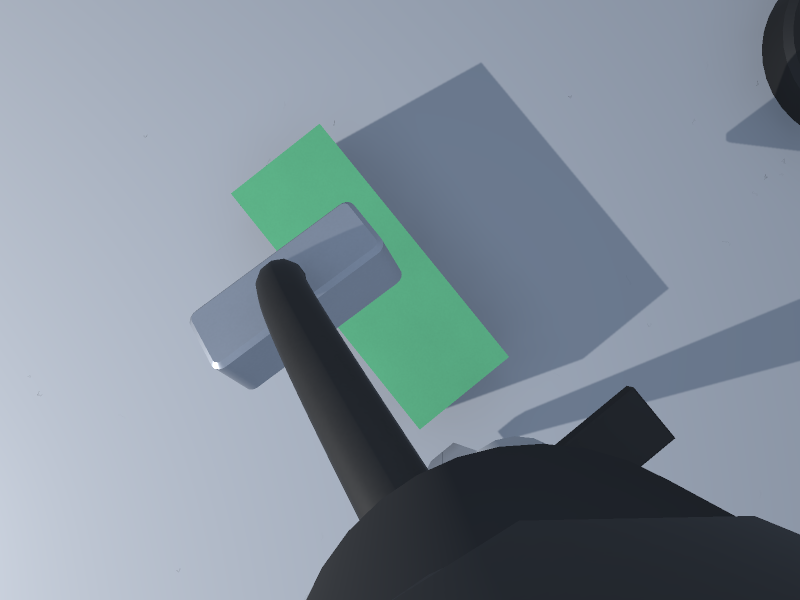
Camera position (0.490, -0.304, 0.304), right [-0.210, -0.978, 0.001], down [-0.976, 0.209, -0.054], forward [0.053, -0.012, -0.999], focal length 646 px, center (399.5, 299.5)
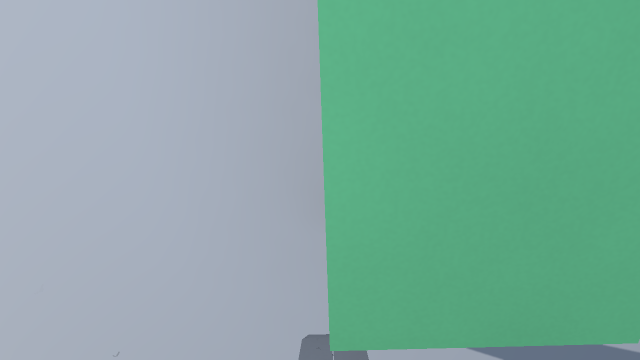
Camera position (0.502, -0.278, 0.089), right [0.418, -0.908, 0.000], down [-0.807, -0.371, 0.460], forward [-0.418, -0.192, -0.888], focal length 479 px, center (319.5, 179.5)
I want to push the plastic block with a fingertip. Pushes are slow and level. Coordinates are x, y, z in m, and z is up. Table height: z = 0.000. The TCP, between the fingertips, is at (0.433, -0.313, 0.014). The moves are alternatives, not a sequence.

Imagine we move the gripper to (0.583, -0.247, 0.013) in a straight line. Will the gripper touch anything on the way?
Yes.

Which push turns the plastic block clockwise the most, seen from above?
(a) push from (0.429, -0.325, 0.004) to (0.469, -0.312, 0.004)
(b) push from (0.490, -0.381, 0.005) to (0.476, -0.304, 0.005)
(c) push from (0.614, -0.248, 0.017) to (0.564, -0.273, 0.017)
(b)

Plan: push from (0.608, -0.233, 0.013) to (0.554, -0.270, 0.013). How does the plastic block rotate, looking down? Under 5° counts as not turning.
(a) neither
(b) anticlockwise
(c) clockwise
a

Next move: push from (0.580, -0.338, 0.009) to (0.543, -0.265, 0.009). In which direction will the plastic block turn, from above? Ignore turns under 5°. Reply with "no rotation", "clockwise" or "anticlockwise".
anticlockwise

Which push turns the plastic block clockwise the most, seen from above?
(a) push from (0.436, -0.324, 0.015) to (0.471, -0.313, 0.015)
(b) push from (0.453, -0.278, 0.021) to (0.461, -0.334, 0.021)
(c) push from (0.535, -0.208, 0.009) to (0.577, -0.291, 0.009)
(c)

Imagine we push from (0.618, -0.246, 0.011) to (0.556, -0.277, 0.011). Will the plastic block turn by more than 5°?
No

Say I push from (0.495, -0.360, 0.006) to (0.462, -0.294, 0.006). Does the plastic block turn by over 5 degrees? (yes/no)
yes

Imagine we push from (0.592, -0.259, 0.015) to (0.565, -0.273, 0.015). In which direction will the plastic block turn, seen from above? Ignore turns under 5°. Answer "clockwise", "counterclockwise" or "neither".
neither

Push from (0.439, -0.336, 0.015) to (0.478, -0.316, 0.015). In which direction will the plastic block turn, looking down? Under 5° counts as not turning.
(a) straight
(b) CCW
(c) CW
a

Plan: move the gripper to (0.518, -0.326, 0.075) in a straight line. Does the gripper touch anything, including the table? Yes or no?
Yes

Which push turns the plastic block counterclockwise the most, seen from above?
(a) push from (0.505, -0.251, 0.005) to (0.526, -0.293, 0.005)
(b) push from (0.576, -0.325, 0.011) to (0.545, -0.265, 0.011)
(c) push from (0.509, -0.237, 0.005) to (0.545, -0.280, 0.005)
(b)
